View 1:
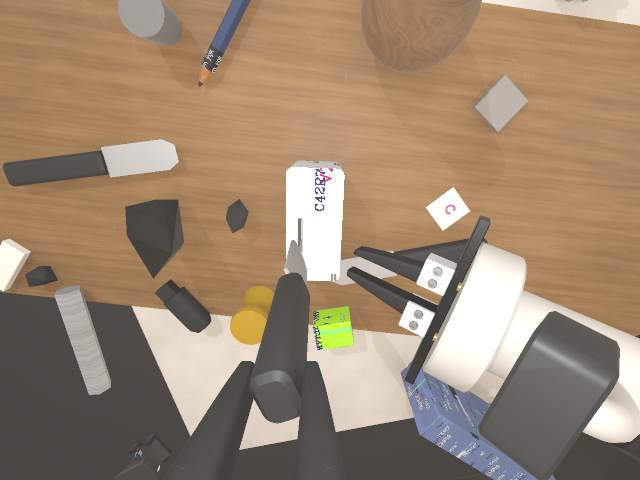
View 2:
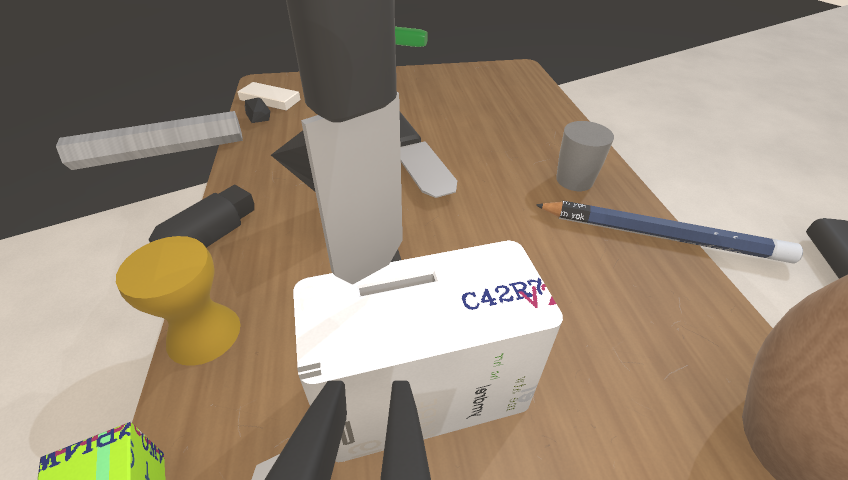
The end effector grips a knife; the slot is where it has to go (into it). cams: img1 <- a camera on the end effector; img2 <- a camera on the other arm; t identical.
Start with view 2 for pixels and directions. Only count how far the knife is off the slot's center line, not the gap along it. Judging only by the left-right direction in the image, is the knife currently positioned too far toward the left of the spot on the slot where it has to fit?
Yes
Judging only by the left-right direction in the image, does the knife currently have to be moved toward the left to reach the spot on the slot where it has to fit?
No
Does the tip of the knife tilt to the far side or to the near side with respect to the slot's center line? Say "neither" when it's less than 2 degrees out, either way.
neither
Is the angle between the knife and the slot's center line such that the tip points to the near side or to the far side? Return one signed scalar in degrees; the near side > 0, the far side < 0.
-1
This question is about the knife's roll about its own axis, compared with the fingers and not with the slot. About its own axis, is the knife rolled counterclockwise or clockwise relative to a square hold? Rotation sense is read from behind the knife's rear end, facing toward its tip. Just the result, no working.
counterclockwise
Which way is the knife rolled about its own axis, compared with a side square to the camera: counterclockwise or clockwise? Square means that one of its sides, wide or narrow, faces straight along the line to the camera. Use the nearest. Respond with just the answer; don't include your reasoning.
counterclockwise
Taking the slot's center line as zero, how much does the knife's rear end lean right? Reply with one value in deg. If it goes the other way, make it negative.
0
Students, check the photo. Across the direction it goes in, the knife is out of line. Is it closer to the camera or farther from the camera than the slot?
Closer
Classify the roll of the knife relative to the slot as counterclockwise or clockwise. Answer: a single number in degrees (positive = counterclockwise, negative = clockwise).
+23
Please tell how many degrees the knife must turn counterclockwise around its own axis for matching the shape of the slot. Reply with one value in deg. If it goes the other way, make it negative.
-23
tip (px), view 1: (300, 251)
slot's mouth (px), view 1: (300, 236)
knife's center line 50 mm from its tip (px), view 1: (294, 284)
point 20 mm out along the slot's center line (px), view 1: (297, 246)
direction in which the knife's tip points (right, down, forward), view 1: [-0.03, -0.30, 0.95]
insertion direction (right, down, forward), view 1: [0.00, -0.30, 0.95]
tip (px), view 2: (370, 273)
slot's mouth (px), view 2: (397, 283)
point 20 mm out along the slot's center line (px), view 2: (395, 237)
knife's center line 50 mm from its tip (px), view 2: (354, 125)
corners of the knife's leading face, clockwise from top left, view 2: (350, 282), (387, 262), (388, 264), (352, 284)
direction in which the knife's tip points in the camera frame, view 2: [-0.03, 0.72, 0.70]
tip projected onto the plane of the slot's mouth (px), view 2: (372, 289)
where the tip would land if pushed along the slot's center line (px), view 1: (300, 248)
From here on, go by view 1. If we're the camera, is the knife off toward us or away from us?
away from us
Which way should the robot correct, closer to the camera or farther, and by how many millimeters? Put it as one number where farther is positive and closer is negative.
-7.8 mm
